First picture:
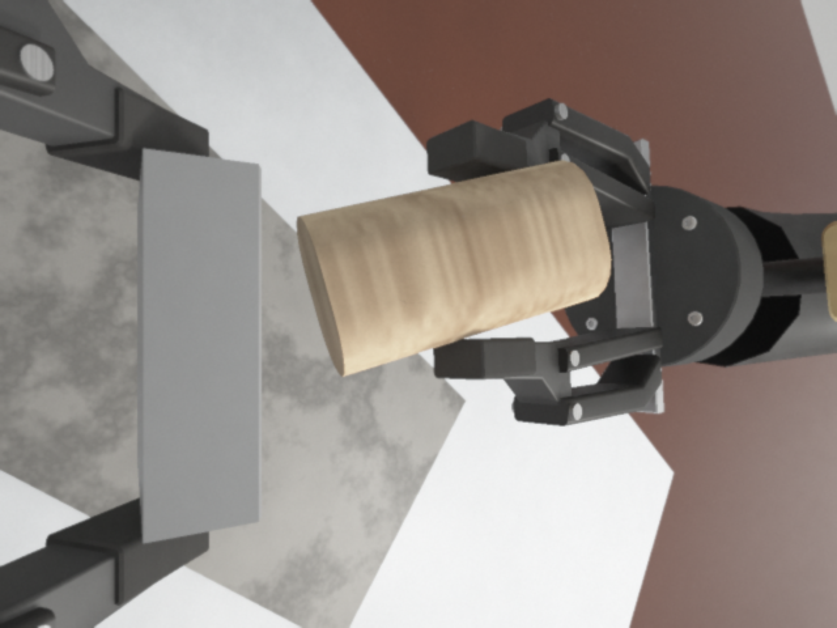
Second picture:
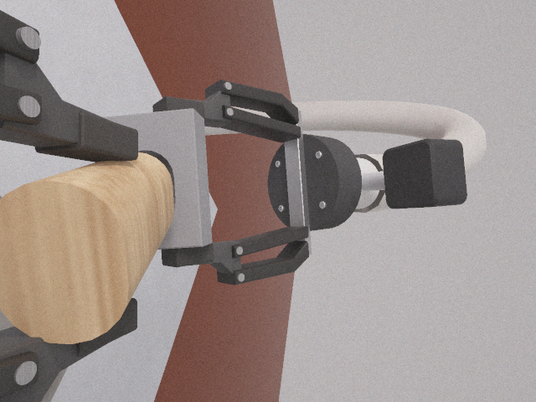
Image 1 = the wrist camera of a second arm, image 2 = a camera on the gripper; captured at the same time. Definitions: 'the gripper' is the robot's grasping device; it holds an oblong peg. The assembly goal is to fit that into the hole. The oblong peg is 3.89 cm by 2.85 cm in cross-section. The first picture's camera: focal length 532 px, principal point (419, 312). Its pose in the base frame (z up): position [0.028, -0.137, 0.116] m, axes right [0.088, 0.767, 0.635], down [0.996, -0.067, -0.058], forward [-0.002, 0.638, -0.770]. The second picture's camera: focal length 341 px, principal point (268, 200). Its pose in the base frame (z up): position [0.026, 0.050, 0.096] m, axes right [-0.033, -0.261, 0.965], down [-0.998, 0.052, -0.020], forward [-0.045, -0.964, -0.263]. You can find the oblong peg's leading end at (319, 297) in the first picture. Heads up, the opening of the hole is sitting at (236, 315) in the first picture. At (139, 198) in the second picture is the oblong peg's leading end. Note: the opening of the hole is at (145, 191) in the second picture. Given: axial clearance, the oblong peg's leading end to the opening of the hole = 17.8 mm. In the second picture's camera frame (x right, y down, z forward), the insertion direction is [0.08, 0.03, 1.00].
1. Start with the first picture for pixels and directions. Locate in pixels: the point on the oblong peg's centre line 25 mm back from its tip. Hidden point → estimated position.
(416, 271)

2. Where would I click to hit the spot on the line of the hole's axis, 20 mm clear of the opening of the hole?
(321, 315)

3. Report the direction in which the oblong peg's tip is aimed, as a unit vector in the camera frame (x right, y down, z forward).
[-0.92, 0.26, -0.30]

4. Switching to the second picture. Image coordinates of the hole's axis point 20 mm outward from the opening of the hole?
(124, 188)

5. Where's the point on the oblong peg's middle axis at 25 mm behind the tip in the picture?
(121, 213)

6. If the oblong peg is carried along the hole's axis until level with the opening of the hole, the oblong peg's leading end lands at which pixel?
(156, 199)

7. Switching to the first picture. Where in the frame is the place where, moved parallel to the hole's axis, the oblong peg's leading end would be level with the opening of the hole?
(241, 296)

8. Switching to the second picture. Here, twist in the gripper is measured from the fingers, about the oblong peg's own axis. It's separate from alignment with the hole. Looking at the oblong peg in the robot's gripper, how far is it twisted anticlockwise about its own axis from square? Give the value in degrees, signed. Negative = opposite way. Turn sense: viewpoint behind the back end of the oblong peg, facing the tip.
1

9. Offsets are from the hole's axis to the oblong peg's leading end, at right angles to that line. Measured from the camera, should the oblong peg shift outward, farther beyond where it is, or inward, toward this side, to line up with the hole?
Outward

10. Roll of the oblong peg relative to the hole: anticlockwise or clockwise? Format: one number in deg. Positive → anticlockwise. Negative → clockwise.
-4

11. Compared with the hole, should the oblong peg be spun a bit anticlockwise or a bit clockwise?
anticlockwise

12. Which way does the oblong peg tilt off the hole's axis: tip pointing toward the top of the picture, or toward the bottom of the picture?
up

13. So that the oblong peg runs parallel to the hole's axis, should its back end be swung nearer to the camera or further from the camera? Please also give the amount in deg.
further, 13°

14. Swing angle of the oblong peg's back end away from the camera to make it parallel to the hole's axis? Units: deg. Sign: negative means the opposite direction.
13

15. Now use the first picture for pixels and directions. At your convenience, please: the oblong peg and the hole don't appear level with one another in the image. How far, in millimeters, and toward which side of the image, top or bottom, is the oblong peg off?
Toward the top, 4.3 mm

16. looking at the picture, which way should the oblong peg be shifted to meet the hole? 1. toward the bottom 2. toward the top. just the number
1
